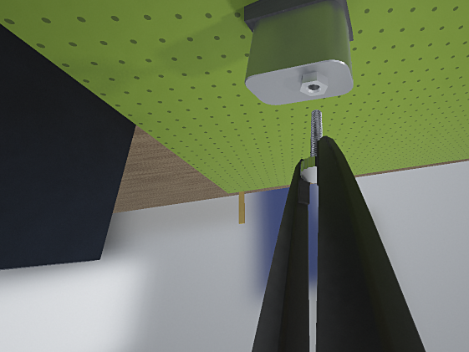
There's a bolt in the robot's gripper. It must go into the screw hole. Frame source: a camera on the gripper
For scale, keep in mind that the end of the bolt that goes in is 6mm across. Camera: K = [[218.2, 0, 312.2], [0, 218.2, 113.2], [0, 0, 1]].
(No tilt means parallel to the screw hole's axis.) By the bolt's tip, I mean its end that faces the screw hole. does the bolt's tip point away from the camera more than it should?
yes
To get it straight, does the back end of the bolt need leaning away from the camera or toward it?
Away from the camera
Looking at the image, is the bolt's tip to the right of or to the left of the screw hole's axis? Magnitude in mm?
1.6 mm right
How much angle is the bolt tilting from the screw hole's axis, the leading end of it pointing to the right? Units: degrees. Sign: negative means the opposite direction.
0
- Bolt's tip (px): [316, 113]
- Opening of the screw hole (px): [313, 88]
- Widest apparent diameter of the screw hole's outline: 11 px
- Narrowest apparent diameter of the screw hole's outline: 6 px
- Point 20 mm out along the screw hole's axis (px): [313, 119]
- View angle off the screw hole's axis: 57°
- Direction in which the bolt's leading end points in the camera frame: [0.01, -0.70, 0.71]
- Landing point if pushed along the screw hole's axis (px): [316, 88]
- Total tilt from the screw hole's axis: 19°
